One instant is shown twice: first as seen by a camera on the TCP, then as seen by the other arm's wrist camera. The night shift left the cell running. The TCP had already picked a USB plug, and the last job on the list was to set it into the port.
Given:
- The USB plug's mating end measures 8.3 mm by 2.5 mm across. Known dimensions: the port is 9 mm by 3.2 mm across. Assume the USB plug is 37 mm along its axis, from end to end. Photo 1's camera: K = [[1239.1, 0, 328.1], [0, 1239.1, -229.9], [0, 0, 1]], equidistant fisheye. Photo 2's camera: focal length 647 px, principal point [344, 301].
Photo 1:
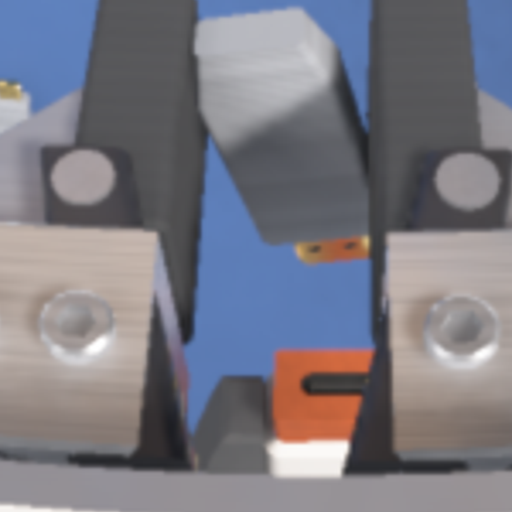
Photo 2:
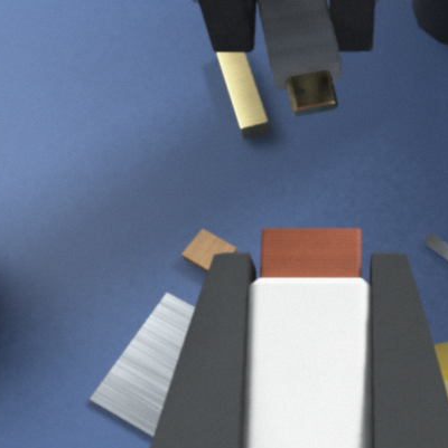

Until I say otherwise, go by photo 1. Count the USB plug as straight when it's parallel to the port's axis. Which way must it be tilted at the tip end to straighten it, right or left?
left
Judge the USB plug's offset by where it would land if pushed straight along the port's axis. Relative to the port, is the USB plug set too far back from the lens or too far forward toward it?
Too far back from the lens, 3.9 mm.
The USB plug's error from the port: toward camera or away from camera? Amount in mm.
Away from camera, 3.9 mm.
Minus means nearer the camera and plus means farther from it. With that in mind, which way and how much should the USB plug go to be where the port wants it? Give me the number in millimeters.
-3.9 mm
